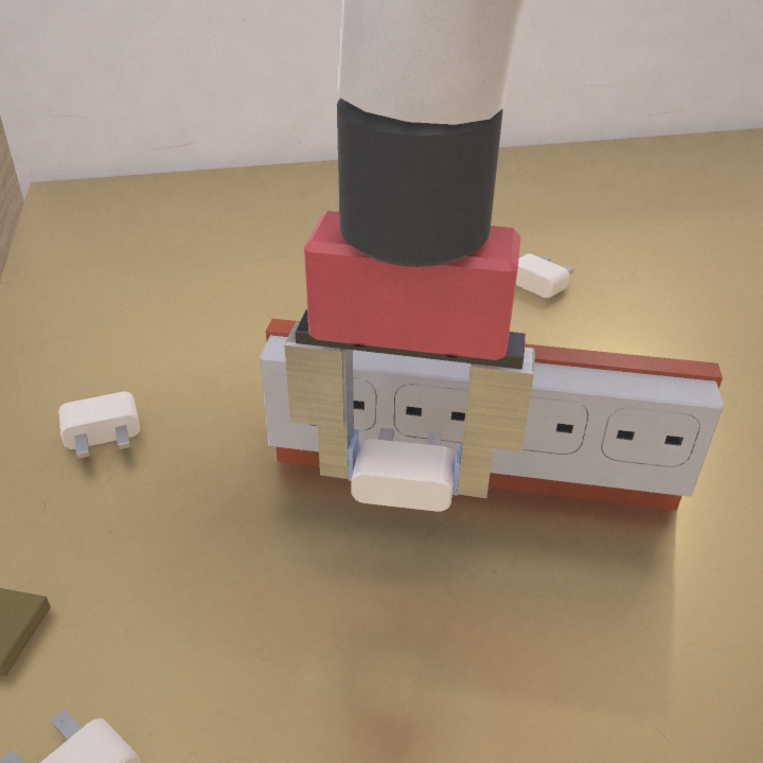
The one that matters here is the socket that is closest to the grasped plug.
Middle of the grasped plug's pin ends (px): [411, 433]
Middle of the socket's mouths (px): [436, 413]
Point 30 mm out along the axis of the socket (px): [429, 454]
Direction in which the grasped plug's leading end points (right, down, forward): [0.14, -0.57, 0.81]
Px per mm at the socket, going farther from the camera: 1.6
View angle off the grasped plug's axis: 39°

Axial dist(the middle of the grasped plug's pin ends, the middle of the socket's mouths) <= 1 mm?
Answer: No
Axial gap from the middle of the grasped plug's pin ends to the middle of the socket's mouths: 22 mm
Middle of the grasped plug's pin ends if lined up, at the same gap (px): [431, 443]
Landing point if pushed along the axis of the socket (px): [417, 404]

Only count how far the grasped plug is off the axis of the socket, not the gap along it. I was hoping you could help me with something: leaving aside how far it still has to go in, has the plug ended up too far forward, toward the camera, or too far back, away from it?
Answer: forward

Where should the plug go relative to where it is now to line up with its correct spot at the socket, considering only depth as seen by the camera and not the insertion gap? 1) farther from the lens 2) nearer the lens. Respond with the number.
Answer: 1

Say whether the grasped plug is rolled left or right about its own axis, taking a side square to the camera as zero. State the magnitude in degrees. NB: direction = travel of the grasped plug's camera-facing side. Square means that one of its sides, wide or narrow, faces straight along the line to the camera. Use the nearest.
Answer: 5° left

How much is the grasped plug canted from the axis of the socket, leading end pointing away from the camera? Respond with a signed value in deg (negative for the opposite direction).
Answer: 1

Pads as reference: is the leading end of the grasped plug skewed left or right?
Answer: Left
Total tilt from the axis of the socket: 2°
